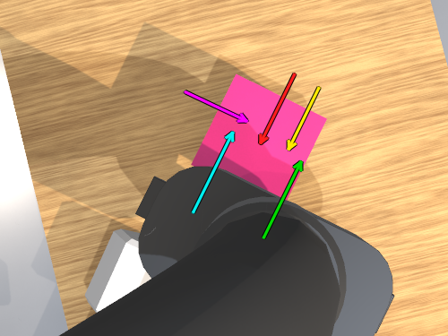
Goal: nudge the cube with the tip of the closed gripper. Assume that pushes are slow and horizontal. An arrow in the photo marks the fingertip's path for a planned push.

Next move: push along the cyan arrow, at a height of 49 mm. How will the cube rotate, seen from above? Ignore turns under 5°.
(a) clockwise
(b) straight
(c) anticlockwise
a
